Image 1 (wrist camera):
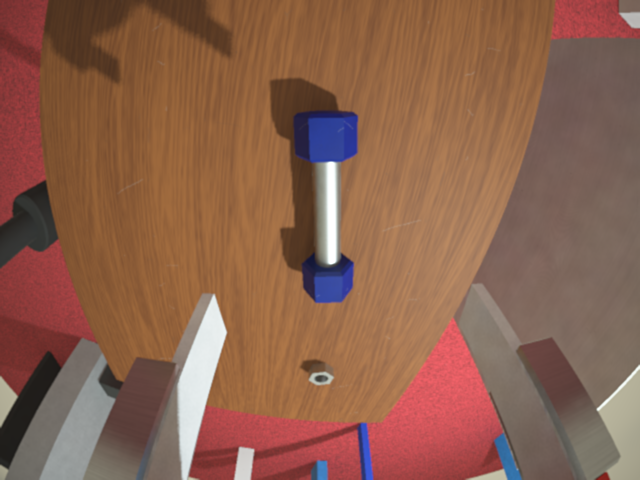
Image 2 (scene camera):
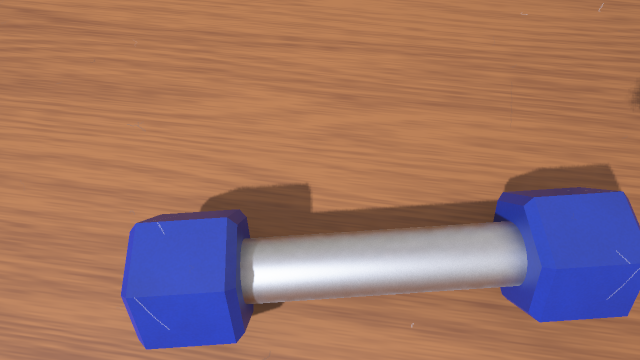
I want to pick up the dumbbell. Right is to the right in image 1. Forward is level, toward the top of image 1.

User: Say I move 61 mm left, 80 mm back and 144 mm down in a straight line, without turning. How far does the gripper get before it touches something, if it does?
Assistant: About 158 mm
